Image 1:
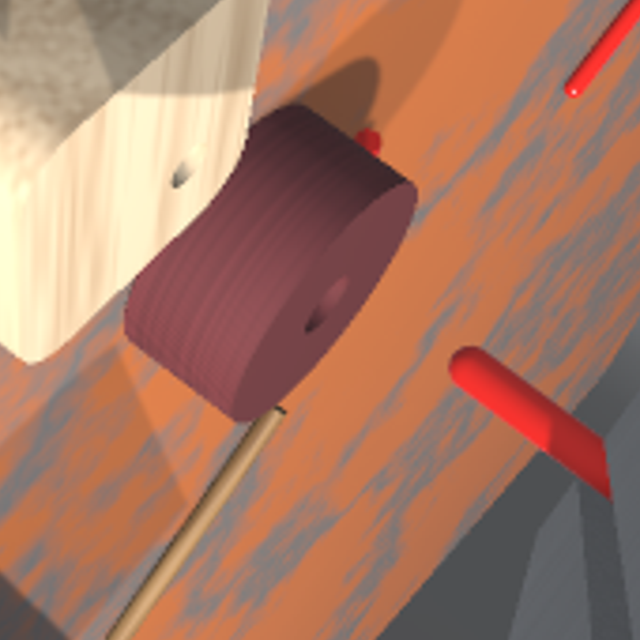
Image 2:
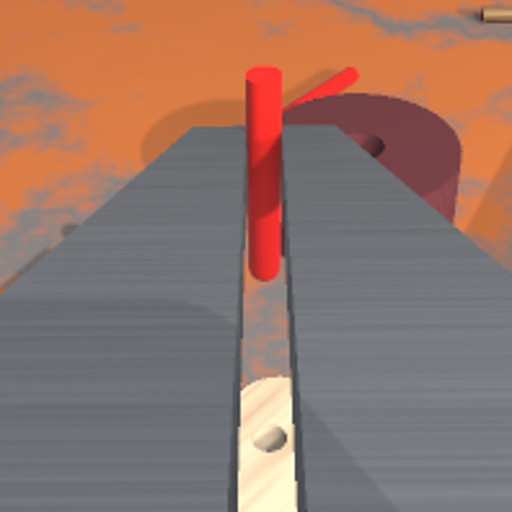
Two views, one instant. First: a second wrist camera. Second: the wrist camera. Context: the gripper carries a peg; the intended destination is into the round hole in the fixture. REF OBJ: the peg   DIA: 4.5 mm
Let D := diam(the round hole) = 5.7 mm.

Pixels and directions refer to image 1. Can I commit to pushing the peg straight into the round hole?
Yes. It's lined up and straight, so push it straight in.
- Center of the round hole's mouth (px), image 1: x=189, y=165
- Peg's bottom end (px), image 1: x=453, y=354
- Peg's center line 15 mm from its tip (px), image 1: x=575, y=446
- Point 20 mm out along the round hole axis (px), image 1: x=343, y=279
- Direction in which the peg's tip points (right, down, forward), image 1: [-0.79, -0.59, 0.19]
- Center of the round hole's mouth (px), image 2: x=269, y=438
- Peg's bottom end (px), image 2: x=264, y=277
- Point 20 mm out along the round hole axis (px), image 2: x=268, y=346
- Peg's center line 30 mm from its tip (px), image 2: x=263, y=92
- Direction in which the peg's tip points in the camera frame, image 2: [0.01, 0.78, 0.62]
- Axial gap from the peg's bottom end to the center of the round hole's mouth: 33 mm
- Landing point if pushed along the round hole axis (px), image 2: x=265, y=438
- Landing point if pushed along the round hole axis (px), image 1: x=192, y=161
